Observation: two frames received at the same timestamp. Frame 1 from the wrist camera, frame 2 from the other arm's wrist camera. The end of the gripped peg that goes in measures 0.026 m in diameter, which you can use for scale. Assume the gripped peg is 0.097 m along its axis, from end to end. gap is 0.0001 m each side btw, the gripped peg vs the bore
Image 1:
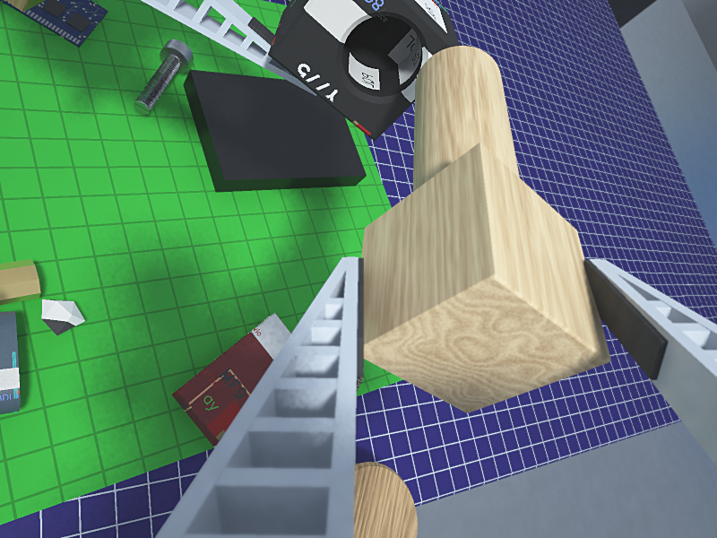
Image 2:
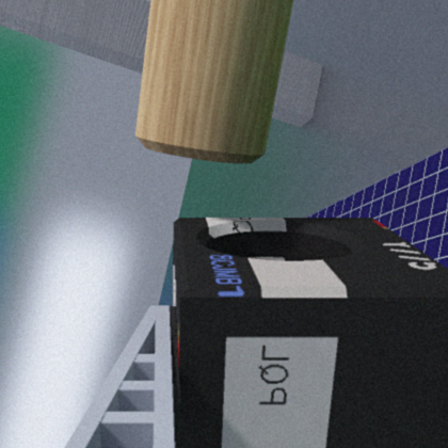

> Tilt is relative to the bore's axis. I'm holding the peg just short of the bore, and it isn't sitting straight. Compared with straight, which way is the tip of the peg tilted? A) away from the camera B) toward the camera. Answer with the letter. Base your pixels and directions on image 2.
B
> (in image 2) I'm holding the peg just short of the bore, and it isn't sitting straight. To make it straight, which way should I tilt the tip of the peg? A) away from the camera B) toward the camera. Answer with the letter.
A
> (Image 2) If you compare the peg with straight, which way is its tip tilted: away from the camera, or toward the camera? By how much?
Toward the camera, 2 degrees
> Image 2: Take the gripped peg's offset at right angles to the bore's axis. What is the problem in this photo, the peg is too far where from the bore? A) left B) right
A
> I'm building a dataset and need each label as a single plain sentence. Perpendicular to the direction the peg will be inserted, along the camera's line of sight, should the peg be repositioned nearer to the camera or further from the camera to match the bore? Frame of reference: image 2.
It should be repositioned nearer to the camera.
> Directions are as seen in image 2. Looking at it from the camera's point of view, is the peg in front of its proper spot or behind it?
behind
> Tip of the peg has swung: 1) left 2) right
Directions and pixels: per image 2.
1
